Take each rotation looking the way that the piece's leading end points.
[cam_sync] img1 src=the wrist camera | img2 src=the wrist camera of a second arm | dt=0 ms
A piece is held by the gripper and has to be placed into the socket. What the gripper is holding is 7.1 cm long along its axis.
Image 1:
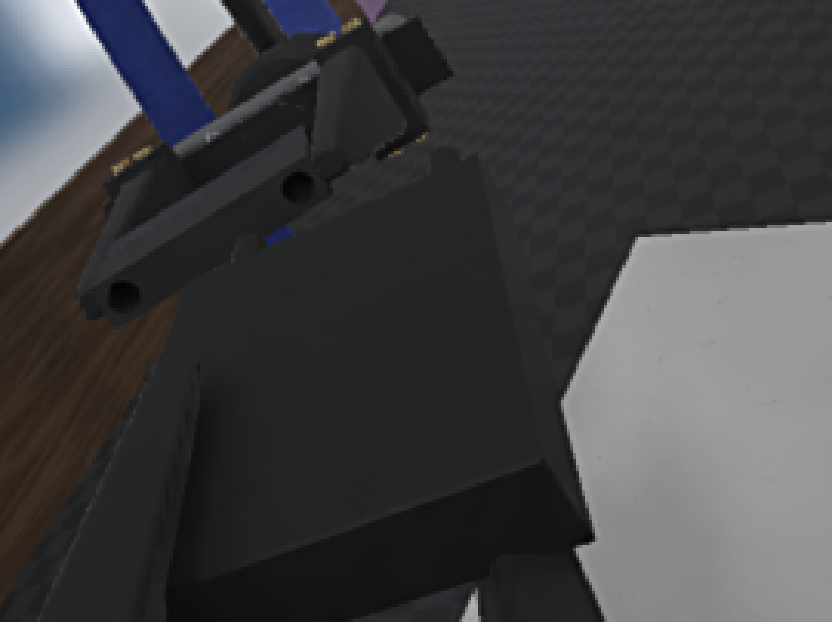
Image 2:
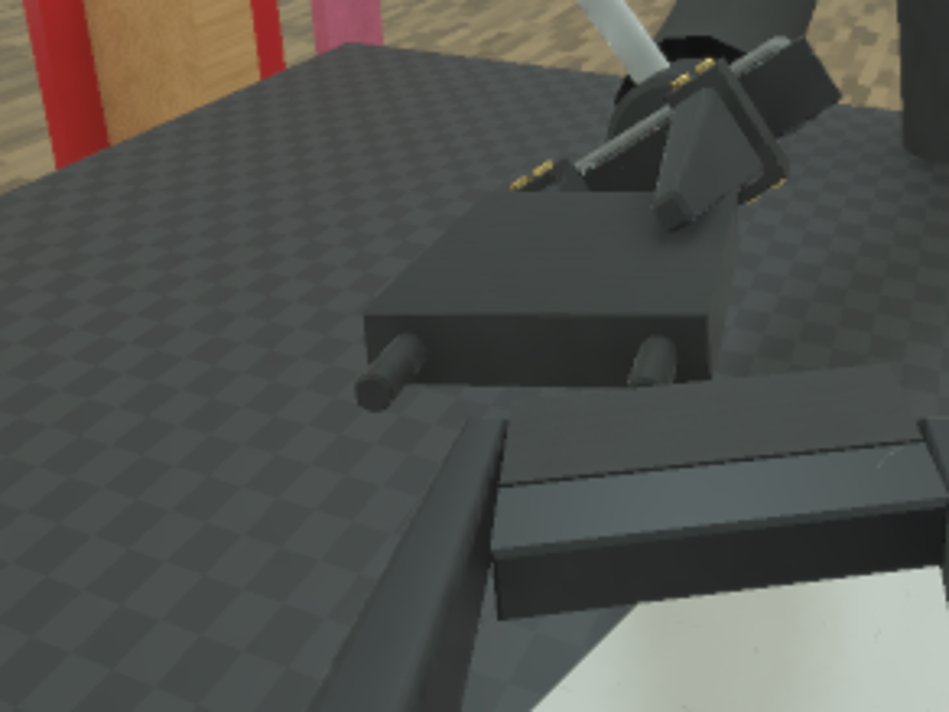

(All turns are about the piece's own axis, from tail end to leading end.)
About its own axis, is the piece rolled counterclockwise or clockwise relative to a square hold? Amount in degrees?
Counterclockwise, 30.4°

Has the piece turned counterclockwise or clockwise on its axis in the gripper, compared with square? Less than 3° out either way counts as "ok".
Counterclockwise
